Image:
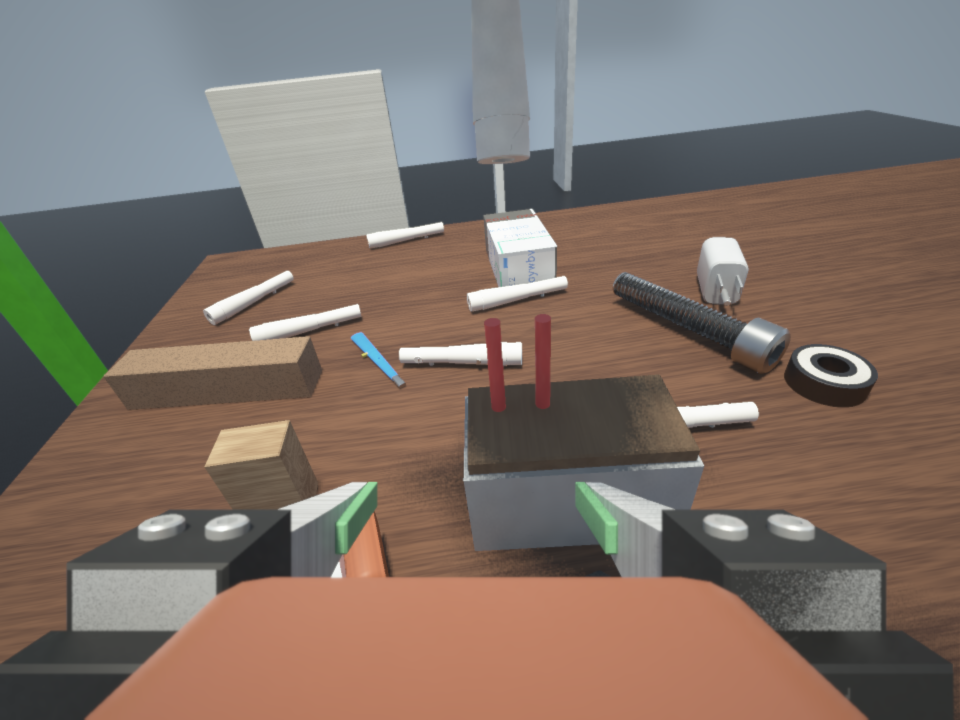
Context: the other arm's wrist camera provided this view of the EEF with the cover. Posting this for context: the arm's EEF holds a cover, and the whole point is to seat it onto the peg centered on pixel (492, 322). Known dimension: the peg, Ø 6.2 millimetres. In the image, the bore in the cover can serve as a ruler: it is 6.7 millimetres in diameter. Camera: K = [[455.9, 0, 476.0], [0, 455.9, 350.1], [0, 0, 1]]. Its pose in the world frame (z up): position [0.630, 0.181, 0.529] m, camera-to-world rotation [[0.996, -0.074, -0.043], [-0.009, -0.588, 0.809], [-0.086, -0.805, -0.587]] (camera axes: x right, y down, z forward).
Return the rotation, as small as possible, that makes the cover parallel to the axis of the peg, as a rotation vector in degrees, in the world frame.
[21, -1, 0]

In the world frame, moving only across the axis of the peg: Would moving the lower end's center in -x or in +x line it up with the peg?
-x

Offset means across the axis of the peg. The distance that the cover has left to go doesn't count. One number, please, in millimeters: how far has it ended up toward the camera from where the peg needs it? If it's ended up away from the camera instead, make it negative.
+8.4 mm

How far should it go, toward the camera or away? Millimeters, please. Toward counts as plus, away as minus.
-8.4 mm

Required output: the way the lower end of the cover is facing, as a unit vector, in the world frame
[-0.01, -0.36, -0.93]

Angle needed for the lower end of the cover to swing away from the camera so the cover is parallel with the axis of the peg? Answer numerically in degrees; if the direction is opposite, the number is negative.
21

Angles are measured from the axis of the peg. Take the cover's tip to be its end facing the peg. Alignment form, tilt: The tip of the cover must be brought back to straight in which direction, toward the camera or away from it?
The tip must be brought back 21° away from the camera.

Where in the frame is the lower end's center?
x=503, y=160

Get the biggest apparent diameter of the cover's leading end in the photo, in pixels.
53

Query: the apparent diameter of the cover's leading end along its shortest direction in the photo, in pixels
7

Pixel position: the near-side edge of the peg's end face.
x=492, y=326

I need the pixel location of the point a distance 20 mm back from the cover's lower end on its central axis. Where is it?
x=499, y=82

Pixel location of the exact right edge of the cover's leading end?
x=529, y=158

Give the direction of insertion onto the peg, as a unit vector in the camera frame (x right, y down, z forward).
[0.09, 0.81, 0.59]

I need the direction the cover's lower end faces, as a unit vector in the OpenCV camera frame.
[0.07, 0.96, 0.26]

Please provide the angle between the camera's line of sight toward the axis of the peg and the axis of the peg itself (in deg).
57

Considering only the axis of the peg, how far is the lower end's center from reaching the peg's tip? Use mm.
60.1 mm

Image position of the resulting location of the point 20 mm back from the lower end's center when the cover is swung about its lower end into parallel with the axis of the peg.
x=499, y=79

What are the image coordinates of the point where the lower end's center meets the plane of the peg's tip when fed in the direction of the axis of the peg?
x=511, y=333
